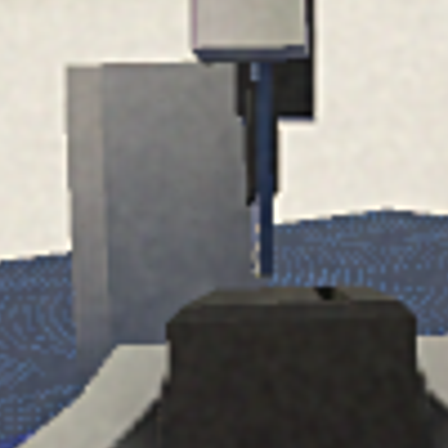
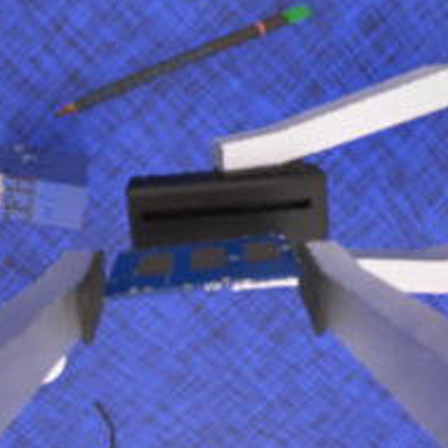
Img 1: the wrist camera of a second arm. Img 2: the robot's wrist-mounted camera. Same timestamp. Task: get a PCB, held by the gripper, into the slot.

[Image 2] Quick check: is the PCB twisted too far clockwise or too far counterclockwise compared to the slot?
counterclockwise
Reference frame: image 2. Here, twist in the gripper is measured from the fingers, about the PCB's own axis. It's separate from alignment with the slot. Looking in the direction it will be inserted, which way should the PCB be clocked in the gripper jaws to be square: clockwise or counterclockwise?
Clockwise
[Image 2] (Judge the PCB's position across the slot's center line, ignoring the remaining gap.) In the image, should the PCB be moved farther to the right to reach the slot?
Yes
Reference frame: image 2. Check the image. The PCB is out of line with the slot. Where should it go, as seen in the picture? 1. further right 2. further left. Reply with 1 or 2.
1
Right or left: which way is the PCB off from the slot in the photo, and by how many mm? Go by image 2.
Left, 8.9 mm
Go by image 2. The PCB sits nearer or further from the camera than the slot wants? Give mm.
Further, 8.3 mm.
